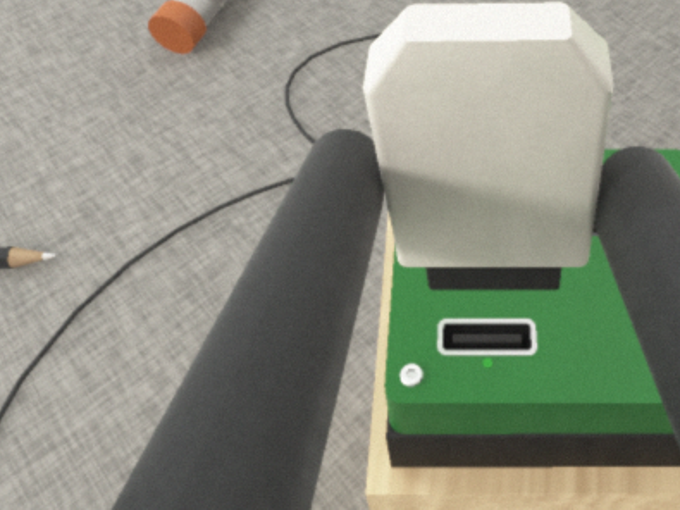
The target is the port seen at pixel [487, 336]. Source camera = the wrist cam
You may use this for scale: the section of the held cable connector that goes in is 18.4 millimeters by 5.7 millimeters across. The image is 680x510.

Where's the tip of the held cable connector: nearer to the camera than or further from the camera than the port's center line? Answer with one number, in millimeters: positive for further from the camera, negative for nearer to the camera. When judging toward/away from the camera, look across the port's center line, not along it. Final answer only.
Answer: -18.2
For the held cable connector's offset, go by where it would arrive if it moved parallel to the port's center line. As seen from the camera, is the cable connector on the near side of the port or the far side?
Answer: near
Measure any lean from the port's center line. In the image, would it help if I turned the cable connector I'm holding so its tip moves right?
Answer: No
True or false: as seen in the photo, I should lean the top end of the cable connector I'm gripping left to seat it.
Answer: False
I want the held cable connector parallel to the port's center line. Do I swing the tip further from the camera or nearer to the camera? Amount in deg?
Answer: 0 degrees
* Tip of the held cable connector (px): [494, 272]
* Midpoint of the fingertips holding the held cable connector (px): [489, 186]
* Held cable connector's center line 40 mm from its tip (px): [488, 73]
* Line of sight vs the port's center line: 26 degrees
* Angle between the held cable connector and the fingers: 59 degrees
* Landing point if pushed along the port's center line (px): [481, 423]
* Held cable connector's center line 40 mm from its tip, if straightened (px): [509, 73]
